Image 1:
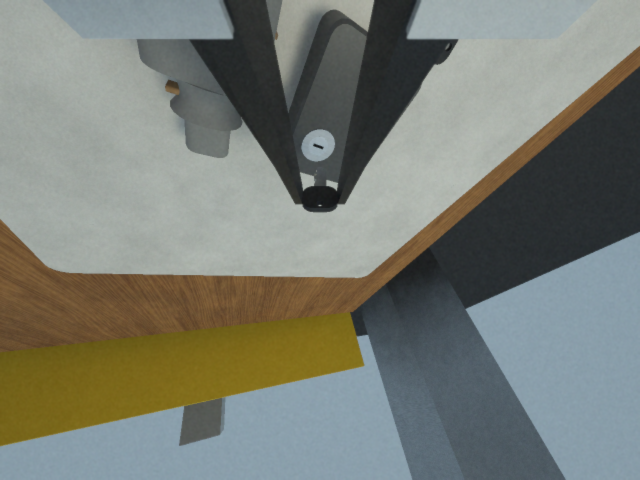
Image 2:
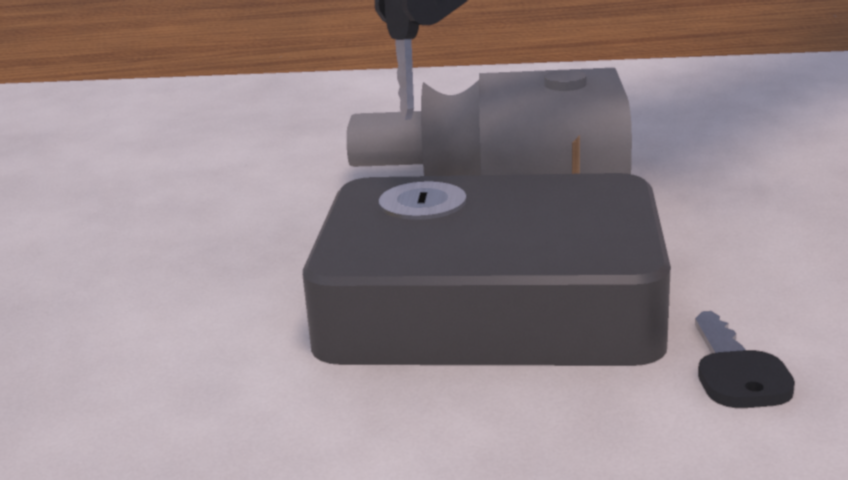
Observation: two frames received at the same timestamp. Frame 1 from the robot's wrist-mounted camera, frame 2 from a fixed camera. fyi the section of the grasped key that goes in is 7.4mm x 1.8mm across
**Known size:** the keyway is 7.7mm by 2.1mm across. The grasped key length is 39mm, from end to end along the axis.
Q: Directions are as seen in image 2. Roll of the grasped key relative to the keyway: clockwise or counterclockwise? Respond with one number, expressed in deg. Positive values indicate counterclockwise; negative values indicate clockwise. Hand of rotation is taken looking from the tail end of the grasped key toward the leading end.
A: +26

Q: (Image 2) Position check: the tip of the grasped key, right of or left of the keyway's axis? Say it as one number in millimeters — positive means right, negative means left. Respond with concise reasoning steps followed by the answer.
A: Leading end at x=406, y=119, keyway at x=422, y=197
Gap along the axis ≈ 21.0 mm
Pushed straight in, it lands at x=411, y=195
Its miss has a component of 10.6 px left
Scale that way ≈ 3.81 px/mm
Offset = 10.6 / 3.81 = 2.8 mm
Final answer: -2.8

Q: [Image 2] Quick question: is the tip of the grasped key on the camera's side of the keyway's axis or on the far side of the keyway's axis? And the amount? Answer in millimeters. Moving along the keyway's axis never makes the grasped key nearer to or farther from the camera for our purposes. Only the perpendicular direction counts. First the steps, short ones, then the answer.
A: Image 2: leading end at x=406, y=119, keyway at x=422, y=197
Image 1: leading end at x=319, y=168, keyway at x=318, y=146
Let g be the gap along the axis, d the offset away from image 2's camera, and s the offset to the right in image 2
s ≈ -2.8 mm
In image 2 it looks 20.2 mm out along the axis: 0.92 g + 0.38 d = 20.2
In image 1 it looks -3.5 mm across the axis (right is positive): -0.81 d + 0.59 s = -3.5
Solving: g = 21.0 mm, d = 2.3 mm
Final answer: far side, 2.3 mm

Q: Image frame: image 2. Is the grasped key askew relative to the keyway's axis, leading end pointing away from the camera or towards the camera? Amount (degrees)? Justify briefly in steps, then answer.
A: Leading end at x=406, y=119
20 mm back along its center line: x=403, y=39
If it were straight, that would be at x=401, y=42
The difference has a component of 4.3 px away from the camera
At about 1.01 px/mm, that's 4.3 / 1.01 = 4.3 mm
Its tail end leans asin(4.3 / 20) = 12° that way, so its leading end points towards the camera
Final answer: towards, 12 degrees

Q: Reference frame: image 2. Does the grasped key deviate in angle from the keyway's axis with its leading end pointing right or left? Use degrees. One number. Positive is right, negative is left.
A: -1

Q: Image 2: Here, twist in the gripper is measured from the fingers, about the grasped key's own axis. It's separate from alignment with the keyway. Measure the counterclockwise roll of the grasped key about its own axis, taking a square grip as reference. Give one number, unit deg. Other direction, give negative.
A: 0
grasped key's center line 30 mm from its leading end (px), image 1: x=319, y=199
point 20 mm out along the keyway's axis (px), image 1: x=324, y=164
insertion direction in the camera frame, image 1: [-0.20, -0.80, 0.56]
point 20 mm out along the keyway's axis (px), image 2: x=417, y=125
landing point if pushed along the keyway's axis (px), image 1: x=313, y=149

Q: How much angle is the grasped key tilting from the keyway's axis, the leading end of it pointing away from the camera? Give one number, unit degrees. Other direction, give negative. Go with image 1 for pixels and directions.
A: +8

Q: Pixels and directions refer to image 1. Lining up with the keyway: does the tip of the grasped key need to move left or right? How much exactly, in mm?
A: right, 3.5 mm

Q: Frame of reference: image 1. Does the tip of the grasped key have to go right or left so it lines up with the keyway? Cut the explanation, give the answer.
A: right
